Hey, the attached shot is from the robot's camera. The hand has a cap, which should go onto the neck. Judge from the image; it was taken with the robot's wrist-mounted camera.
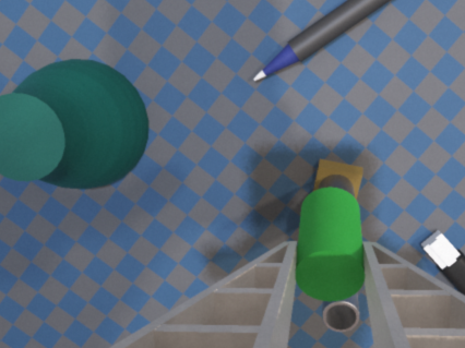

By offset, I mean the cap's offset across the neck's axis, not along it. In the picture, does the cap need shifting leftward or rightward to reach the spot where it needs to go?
It needs shifting rightward.
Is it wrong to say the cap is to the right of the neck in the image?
Yes
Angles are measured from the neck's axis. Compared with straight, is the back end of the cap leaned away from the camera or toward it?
Away from the camera
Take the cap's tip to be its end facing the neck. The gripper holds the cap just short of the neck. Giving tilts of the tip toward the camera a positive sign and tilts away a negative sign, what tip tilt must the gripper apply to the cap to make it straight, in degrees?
-10.1°
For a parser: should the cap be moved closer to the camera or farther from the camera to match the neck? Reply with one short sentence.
It should be moved farther from the camera.
